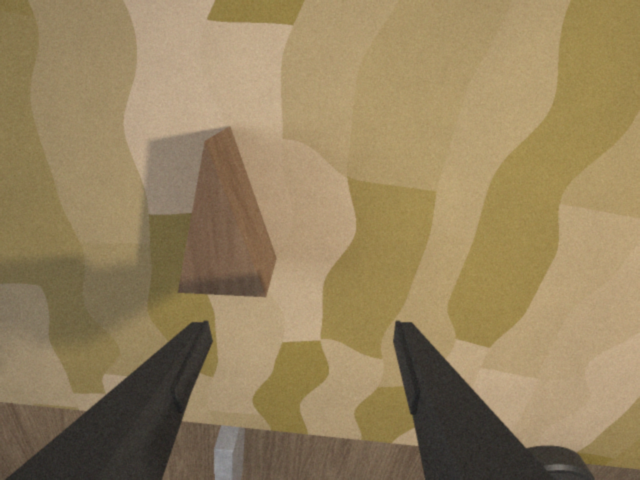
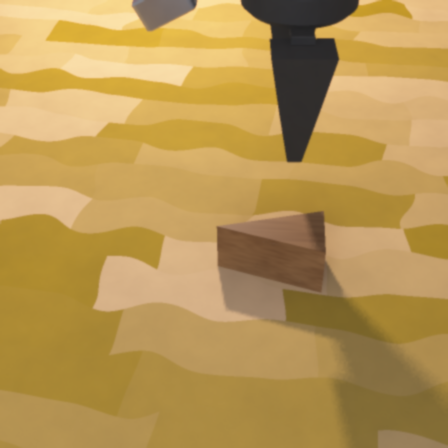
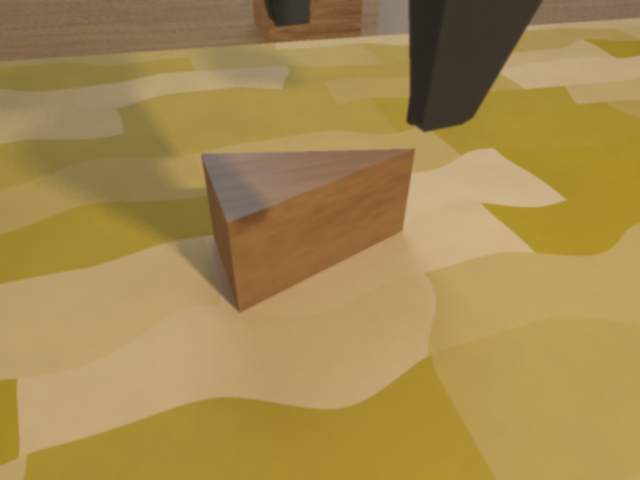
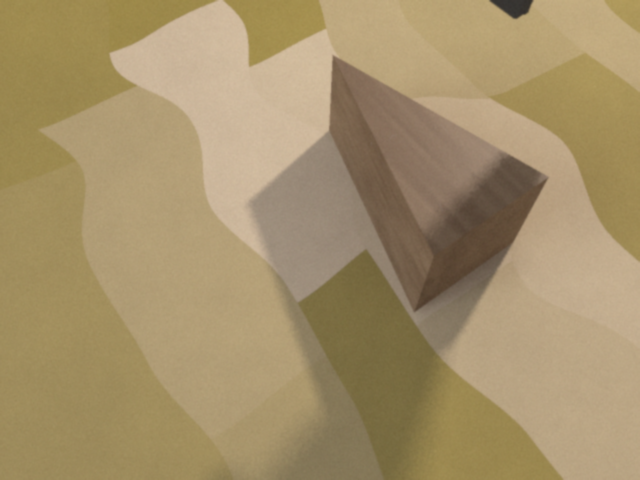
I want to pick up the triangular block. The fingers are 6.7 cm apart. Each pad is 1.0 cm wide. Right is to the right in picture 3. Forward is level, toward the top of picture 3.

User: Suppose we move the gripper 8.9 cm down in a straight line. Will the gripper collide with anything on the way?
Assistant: Yes
